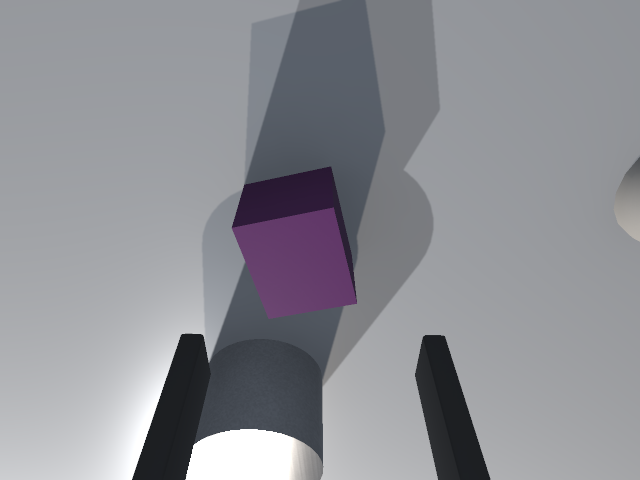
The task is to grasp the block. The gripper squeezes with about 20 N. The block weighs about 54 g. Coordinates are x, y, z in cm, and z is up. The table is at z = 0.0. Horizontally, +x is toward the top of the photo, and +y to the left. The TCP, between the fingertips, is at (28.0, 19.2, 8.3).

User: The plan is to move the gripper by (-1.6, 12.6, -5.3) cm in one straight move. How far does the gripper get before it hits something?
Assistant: All the way
